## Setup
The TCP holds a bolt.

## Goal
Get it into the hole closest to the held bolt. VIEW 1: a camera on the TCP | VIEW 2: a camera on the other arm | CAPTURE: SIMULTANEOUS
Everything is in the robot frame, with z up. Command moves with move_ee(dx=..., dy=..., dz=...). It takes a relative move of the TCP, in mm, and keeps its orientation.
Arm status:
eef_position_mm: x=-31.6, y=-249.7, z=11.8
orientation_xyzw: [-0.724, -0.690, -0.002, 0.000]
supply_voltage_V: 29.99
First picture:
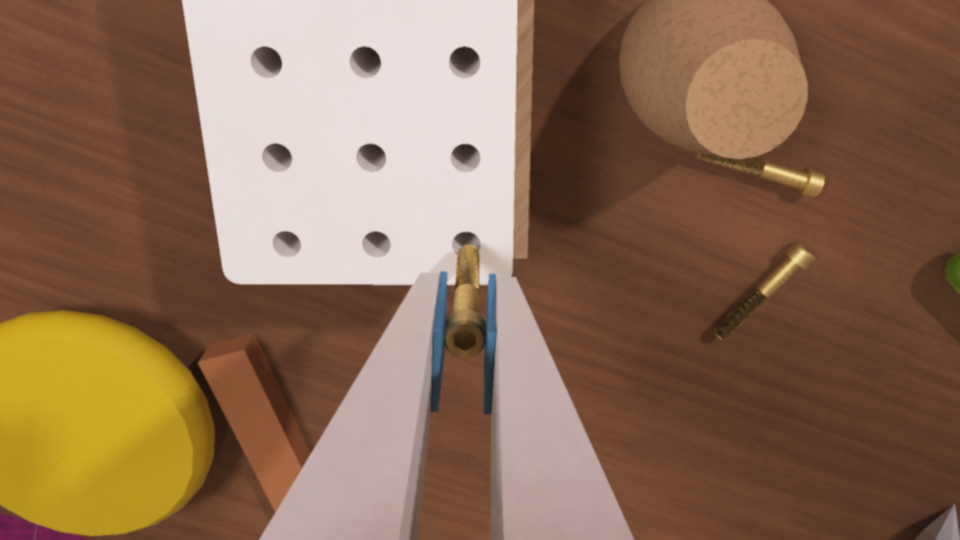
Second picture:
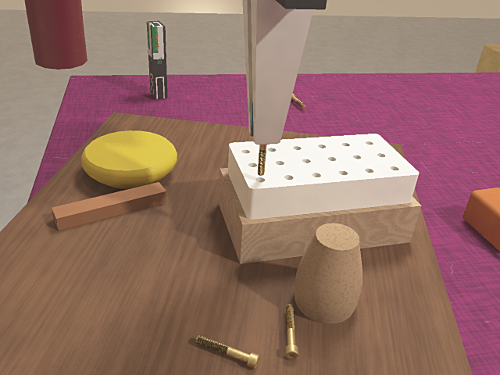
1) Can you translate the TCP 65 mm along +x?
move_ee(dx=65.0, dy=0.0, dz=0.0)
